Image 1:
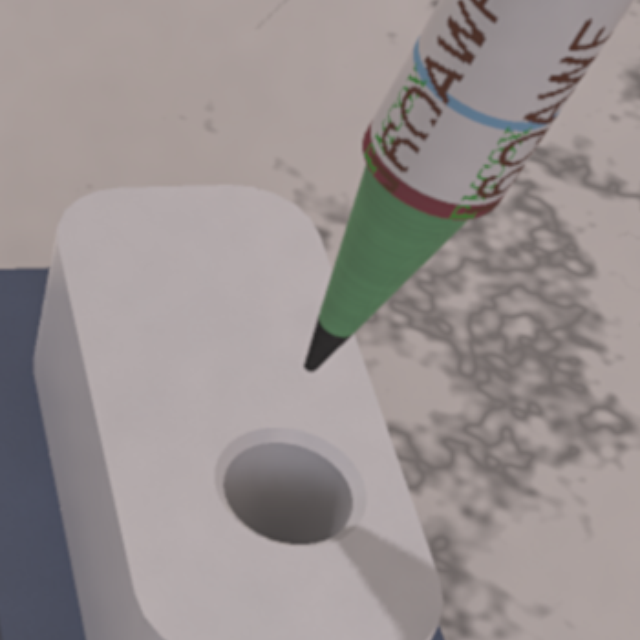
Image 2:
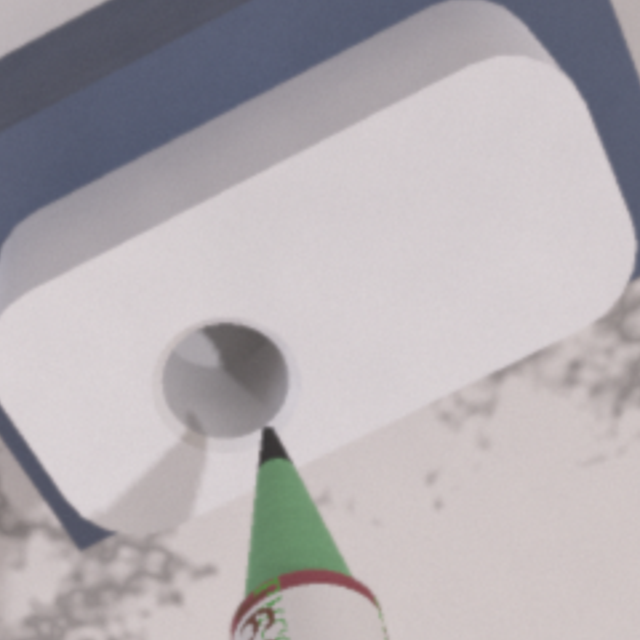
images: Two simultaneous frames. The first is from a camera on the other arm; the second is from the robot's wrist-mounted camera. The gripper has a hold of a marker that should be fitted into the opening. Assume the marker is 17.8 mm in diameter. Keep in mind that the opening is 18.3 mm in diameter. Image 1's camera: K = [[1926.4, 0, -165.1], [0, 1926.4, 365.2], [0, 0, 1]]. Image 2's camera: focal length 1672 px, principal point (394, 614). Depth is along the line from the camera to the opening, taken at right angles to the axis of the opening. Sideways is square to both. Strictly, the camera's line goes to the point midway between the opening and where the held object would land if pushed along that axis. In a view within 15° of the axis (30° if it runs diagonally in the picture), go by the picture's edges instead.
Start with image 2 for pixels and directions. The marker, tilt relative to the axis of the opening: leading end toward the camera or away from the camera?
toward

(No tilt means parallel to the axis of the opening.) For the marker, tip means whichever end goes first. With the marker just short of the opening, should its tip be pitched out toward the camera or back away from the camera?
Back away from the camera

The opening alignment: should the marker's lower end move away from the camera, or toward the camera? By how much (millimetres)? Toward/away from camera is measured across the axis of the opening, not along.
away, 2.1 mm

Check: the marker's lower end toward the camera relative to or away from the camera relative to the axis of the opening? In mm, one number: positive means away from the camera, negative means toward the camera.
-2.1

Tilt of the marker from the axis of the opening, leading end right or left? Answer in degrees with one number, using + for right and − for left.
0

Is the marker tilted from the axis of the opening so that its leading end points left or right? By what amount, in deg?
0°
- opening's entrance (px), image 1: (290, 486)
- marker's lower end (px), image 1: (309, 367)
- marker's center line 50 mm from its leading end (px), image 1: (474, 96)
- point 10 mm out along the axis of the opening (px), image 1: (306, 441)
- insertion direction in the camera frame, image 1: [-0.04, 0.66, 0.75]
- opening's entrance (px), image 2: (226, 386)
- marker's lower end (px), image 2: (268, 431)
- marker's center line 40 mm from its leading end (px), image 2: (308, 635)
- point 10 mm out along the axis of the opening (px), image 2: (231, 418)
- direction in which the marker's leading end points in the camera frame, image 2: [-0.17, -0.67, 0.73]
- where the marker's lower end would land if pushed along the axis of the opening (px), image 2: (256, 368)
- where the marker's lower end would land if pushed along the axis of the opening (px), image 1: (278, 458)
